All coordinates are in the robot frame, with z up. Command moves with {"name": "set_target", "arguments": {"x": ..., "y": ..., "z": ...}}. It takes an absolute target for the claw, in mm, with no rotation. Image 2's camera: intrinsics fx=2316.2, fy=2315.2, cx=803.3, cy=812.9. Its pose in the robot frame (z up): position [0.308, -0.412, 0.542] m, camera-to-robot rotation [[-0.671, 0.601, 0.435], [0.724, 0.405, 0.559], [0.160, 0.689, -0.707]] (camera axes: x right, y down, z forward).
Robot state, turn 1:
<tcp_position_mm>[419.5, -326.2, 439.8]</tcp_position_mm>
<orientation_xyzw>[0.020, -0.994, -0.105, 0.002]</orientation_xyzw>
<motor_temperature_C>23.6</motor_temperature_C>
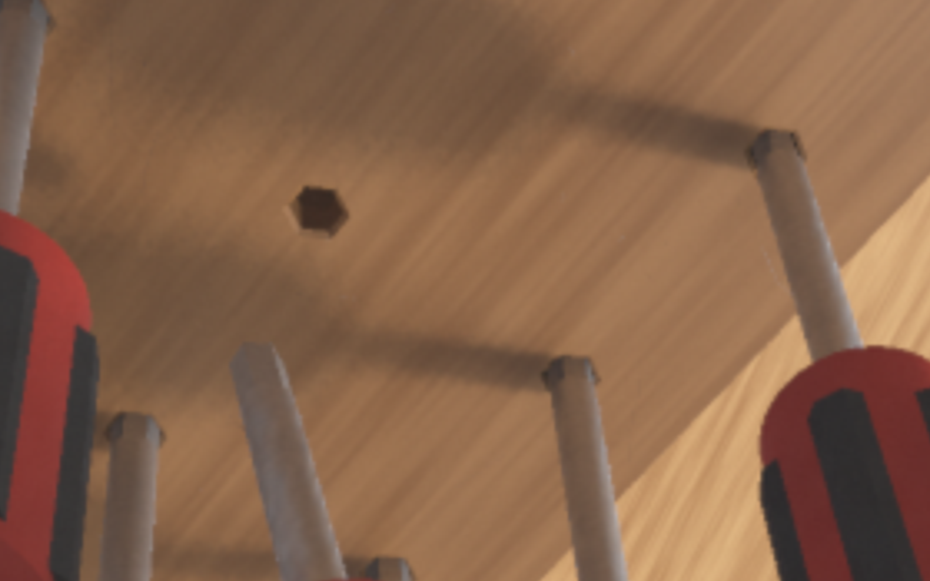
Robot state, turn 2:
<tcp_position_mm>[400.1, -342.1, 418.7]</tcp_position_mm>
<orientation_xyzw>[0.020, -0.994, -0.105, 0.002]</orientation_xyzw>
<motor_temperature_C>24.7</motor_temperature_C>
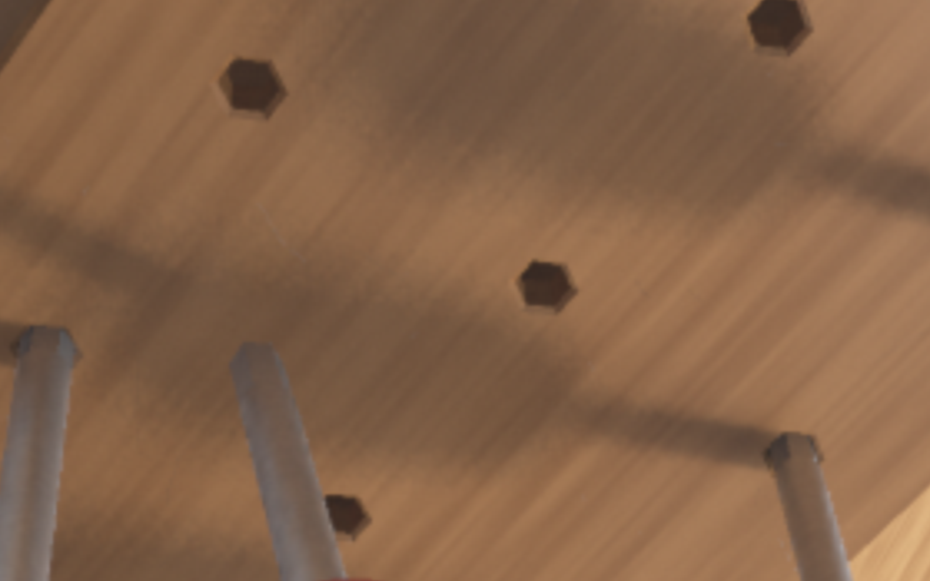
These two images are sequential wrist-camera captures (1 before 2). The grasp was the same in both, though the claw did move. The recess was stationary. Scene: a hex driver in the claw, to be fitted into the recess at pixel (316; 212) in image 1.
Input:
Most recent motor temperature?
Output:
24.7 C
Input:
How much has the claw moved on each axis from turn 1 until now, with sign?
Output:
[-19.4, -15.9, -21.1]
